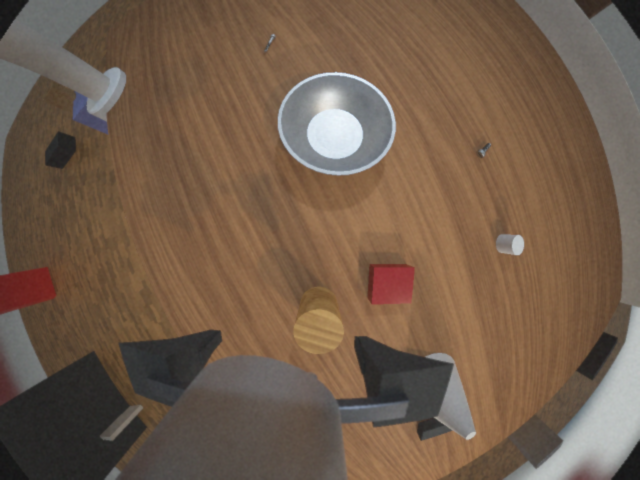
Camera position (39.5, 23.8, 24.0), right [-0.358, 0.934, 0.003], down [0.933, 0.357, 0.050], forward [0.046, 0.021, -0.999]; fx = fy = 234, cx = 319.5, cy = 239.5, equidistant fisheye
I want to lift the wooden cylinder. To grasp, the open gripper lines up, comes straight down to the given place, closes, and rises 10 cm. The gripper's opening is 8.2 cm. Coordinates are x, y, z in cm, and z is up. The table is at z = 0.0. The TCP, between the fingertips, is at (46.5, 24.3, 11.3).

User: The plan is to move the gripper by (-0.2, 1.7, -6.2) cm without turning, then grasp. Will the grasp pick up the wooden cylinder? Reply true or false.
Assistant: true

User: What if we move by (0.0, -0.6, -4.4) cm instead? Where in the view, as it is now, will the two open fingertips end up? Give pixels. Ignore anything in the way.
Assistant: (235, 309) and (338, 312)

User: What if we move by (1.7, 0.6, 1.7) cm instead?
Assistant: (215, 373) and (355, 381)

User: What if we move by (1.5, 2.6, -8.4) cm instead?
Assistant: (275, 321) and (360, 322)

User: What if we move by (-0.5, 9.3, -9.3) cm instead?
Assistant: (346, 323) and (421, 318)
